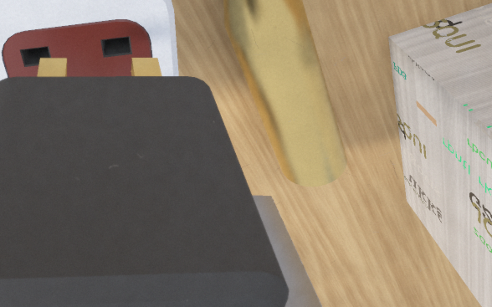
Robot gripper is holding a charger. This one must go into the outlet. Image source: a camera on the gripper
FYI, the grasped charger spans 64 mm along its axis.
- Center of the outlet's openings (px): [82, 80]
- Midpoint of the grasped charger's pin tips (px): [98, 95]
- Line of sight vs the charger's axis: 37 degrees
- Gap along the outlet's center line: 12 mm
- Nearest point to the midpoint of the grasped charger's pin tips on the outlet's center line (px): [79, 106]
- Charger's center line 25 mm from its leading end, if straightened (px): [96, 166]
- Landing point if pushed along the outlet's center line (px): [99, 69]
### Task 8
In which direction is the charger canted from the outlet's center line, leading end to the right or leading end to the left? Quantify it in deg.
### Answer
2 degrees left
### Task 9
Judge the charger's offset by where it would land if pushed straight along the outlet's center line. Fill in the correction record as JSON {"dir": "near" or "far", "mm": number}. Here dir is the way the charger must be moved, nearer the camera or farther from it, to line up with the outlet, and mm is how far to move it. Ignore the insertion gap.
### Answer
{"dir": "far", "mm": 4}
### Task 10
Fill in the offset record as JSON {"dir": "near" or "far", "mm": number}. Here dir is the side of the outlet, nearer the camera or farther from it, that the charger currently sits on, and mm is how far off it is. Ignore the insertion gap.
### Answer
{"dir": "near", "mm": 4}
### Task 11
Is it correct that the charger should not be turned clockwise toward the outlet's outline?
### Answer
Yes
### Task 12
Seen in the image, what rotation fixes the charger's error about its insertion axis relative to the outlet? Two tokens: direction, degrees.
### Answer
anticlockwise 9
